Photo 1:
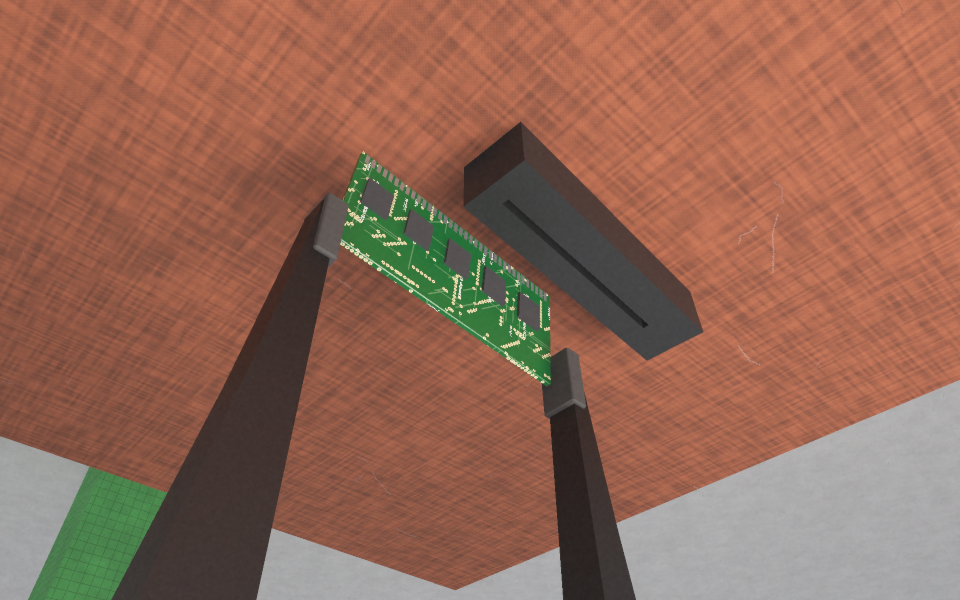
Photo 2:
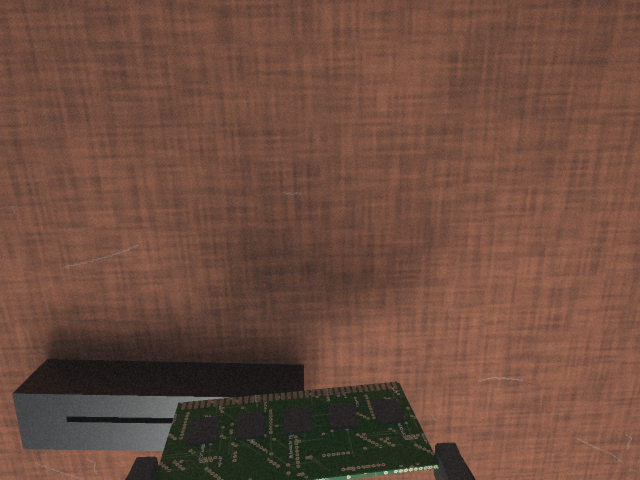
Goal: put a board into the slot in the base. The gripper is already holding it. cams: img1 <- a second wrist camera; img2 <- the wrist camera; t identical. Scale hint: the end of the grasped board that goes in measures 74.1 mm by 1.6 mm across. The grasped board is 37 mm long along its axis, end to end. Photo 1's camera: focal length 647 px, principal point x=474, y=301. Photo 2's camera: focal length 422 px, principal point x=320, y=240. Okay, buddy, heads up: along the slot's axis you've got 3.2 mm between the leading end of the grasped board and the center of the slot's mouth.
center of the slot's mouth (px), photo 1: x=582, y=270
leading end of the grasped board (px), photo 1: x=462, y=230
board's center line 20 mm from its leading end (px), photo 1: x=455, y=274
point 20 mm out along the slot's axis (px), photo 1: x=589, y=315
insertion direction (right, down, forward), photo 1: [0.00, -0.72, 0.70]
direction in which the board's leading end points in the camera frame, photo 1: [0.08, -0.69, 0.72]
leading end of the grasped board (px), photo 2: x=291, y=393
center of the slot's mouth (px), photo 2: x=176, y=420
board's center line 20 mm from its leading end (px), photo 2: x=295, y=436
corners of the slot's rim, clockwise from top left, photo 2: x=68, y=416, x=280, y=419, x=280, y=425, x=69, y=422
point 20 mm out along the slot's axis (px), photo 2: x=157, y=467
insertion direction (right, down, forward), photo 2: [-0.04, -0.30, 0.95]
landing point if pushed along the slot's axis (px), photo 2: x=291, y=387
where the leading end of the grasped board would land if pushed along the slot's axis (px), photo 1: x=462, y=223

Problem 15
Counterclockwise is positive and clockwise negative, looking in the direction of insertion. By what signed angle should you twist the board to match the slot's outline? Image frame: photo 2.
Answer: -4°

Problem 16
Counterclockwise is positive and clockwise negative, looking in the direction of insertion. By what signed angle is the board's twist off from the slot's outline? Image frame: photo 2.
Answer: +4°

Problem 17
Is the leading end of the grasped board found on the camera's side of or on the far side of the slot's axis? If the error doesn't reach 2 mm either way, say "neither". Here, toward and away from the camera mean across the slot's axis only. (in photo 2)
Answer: camera's side

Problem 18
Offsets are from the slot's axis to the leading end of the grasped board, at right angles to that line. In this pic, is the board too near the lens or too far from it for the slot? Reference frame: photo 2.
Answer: Too near

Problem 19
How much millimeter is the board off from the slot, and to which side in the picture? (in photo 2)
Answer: 36.2 mm to the right

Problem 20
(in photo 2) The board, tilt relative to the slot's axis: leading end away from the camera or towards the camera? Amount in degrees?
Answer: 2 degrees away

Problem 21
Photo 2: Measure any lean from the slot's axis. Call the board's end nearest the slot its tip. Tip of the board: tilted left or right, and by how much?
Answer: Left by 4°
